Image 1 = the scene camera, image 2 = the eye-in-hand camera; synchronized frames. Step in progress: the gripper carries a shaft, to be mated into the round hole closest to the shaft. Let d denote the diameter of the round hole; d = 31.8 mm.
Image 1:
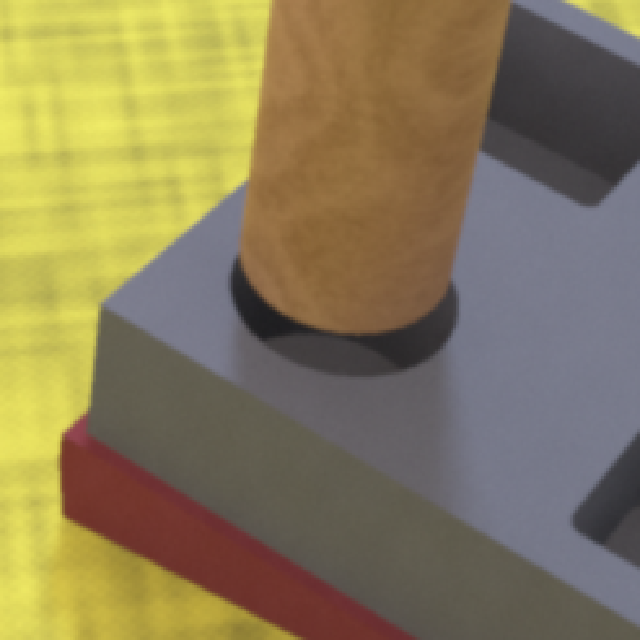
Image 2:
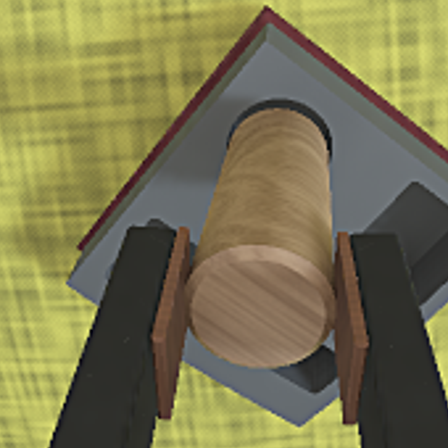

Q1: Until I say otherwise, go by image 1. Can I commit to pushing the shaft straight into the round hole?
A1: Yes. It's lined up and straight, so guide it straight in.
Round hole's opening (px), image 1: (344, 292)
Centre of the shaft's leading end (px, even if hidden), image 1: (344, 265)
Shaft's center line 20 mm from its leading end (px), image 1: (363, 156)
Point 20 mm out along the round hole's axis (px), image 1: (367, 183)
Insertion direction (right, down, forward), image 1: [-0.15, 0.75, 0.64]
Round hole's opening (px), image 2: (279, 148)
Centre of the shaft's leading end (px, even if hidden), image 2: (278, 152)
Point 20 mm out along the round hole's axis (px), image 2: (278, 177)
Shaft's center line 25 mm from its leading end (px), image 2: (273, 189)
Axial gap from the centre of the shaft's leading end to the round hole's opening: 5 mm
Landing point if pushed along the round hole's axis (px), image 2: (278, 145)
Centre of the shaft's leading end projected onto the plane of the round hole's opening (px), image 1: (338, 294)
